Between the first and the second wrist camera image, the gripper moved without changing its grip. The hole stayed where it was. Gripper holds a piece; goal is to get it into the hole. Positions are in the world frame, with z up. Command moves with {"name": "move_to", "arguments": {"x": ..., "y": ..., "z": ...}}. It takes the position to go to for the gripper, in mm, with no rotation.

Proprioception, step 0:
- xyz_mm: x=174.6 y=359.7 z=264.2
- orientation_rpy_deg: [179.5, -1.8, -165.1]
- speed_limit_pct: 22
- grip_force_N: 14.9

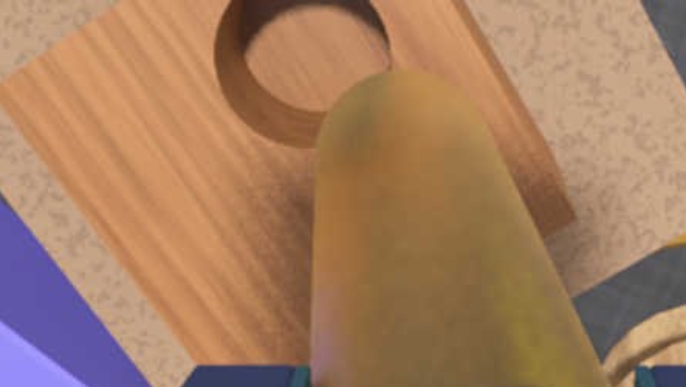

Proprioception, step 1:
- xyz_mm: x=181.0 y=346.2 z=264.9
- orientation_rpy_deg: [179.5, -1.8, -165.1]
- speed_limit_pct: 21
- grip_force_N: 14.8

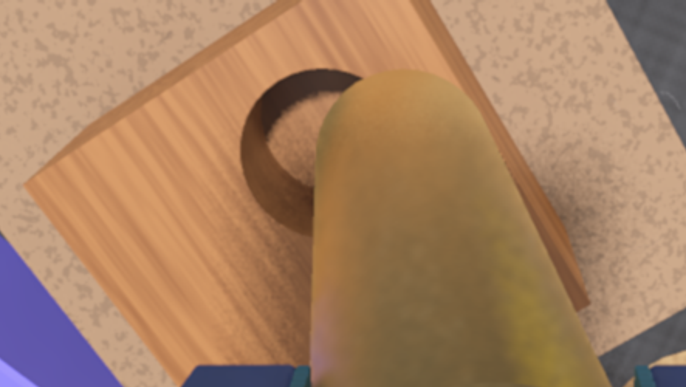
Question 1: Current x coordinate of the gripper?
181.0 mm

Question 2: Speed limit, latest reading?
21%
